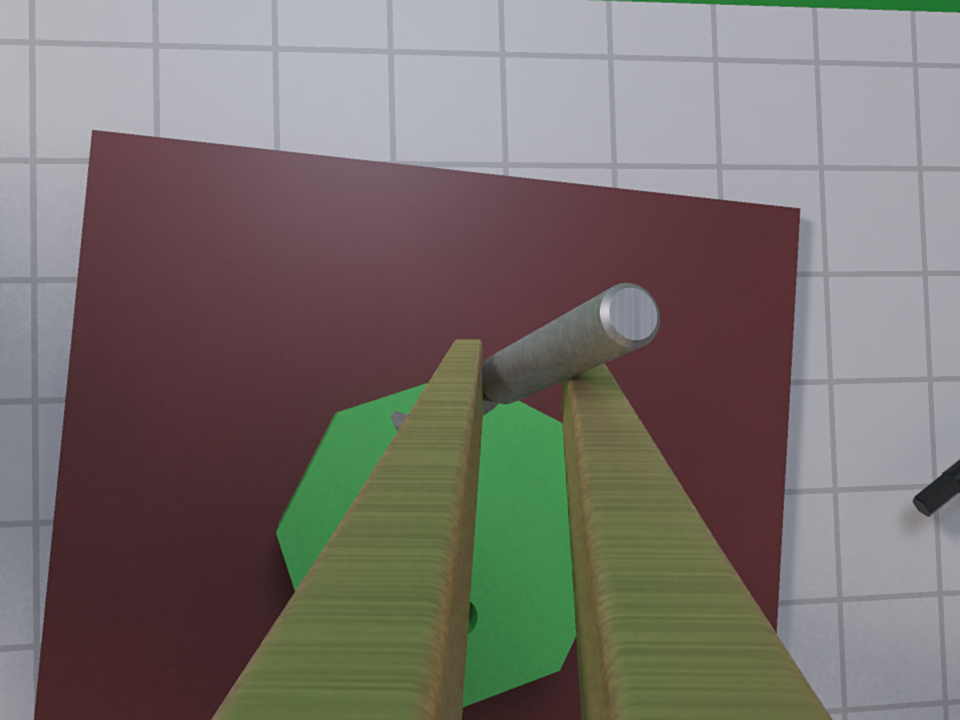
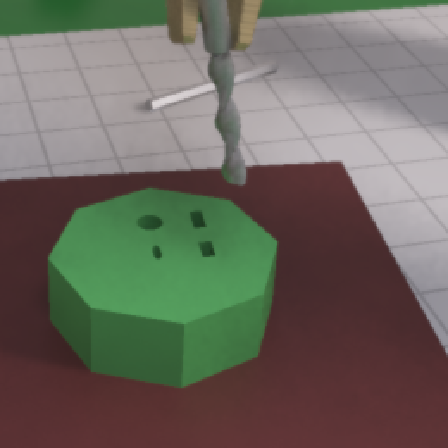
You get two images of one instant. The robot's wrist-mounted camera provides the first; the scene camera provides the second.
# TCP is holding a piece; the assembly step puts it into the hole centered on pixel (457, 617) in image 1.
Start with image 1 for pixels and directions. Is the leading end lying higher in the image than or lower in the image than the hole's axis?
higher
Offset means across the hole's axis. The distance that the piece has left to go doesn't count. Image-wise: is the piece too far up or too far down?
Too far up
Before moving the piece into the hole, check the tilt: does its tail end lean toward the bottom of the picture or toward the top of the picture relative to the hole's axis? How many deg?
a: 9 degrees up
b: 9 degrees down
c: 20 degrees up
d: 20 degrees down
a
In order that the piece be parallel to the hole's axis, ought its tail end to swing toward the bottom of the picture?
yes
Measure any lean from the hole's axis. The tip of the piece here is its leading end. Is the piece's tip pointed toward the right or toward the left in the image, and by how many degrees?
Toward the left, 11°
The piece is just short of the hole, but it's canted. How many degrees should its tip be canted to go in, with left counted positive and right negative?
-11°
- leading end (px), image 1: [405, 427]
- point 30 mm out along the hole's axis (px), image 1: [480, 648]
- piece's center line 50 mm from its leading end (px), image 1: [517, 371]
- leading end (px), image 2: [234, 179]
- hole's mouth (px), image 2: [149, 222]
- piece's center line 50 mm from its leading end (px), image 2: [216, 30]
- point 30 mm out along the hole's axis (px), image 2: [151, 140]
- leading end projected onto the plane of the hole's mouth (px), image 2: [226, 292]
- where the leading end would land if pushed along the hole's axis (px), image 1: [389, 425]
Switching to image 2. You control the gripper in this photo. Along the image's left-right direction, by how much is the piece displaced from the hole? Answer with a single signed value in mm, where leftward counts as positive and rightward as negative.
-24 mm
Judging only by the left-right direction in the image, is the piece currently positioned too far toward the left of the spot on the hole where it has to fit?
No
